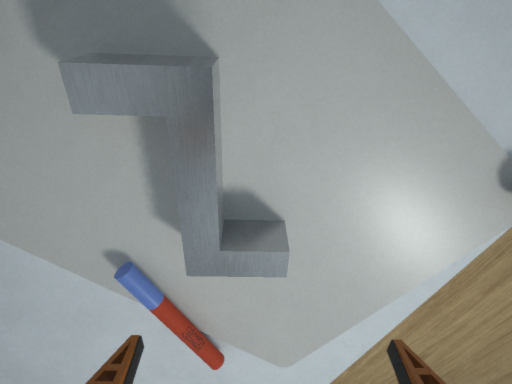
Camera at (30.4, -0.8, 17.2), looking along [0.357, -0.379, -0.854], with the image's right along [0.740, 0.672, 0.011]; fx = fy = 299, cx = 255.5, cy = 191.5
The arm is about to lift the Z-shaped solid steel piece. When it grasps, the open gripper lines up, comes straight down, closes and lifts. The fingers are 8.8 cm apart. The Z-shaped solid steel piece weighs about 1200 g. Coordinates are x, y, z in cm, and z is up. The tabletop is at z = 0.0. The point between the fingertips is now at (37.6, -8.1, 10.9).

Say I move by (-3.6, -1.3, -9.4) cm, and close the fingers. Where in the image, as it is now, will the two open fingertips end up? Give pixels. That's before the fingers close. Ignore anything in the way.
(127, 177) and (274, 182)

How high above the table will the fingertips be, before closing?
1.5 cm

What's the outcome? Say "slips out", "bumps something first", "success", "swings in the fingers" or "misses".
success

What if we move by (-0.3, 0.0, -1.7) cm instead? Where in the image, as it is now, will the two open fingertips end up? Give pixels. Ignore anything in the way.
(149, 297) and (367, 302)

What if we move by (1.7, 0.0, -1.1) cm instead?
(187, 332) and (401, 336)
